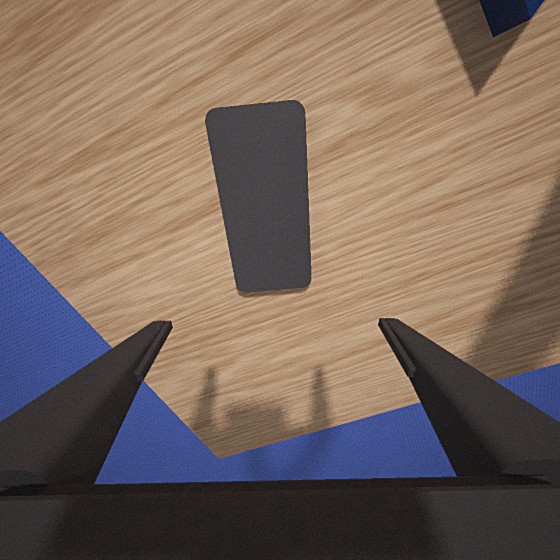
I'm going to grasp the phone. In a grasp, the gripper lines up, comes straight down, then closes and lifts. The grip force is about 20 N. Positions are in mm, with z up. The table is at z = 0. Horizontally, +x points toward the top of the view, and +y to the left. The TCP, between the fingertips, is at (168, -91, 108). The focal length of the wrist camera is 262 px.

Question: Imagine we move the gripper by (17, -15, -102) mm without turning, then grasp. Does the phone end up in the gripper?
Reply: No

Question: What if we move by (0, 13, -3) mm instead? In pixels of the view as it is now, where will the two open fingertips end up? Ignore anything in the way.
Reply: (147, 319) and (349, 317)

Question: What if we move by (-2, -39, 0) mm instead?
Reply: (253, 326) and (455, 323)
